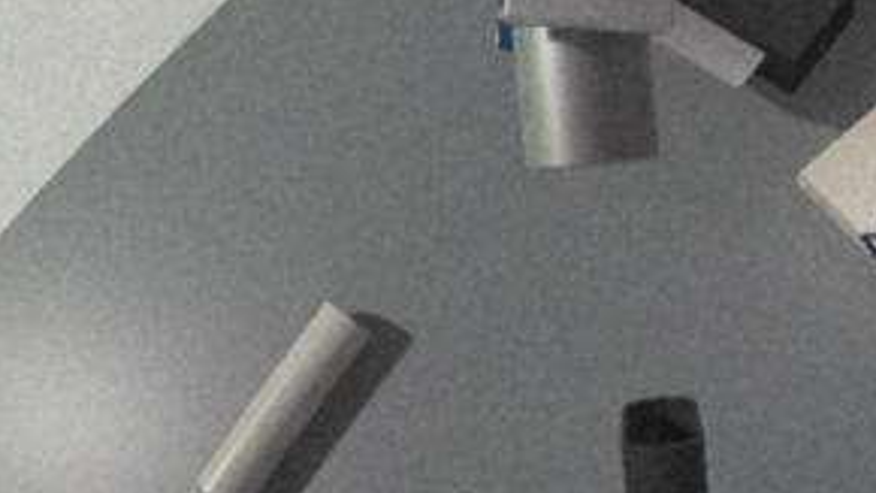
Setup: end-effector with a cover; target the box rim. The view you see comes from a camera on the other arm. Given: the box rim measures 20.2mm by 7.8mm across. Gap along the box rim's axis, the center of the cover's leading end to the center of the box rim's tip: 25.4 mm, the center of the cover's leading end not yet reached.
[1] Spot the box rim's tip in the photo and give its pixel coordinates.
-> (660,420)
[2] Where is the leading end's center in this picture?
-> (589,163)
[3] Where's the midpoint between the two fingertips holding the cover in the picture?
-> (571,42)
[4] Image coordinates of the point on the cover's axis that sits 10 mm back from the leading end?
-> (580,64)
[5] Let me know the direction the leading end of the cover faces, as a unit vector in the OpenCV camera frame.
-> [0.09, 0.97, 0.22]
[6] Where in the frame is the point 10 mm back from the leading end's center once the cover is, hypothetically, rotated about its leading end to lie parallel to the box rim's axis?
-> (580,64)
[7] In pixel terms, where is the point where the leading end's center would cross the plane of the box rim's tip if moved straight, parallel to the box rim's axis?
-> (612,409)
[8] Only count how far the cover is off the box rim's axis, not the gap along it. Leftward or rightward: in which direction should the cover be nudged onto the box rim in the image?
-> Rightward
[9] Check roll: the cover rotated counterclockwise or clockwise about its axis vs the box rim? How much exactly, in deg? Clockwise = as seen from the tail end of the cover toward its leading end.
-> 8° counterclockwise
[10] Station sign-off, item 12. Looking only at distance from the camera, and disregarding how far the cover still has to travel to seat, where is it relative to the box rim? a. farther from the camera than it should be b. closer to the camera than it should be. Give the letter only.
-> a
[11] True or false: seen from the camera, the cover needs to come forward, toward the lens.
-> True
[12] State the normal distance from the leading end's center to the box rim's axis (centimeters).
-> 0.79
